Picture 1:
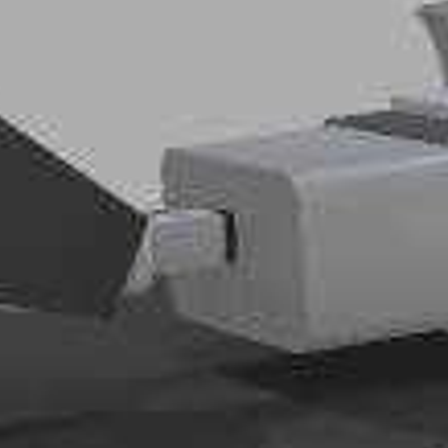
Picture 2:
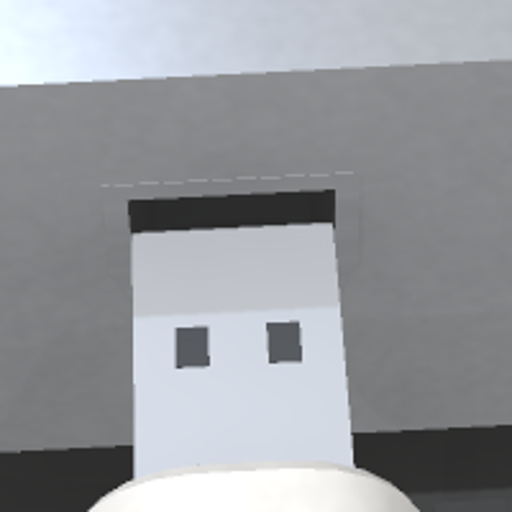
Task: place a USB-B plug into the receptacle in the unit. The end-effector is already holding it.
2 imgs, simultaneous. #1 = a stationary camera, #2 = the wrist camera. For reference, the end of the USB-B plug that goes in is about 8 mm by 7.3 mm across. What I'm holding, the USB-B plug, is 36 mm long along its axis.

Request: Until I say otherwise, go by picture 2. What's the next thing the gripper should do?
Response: It's lined up and straight, so slide it straight in.
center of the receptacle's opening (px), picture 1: (224, 236)
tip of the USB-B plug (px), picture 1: (214, 236)
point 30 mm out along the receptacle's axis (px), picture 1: (27, 266)
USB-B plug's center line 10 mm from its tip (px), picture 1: (150, 246)
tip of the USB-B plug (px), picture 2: (234, 278)
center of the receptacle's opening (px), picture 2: (234, 251)
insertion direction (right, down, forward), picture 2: [-0.04, -0.67, 0.74]
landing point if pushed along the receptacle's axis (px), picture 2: (233, 249)
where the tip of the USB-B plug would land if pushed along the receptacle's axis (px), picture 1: (224, 234)
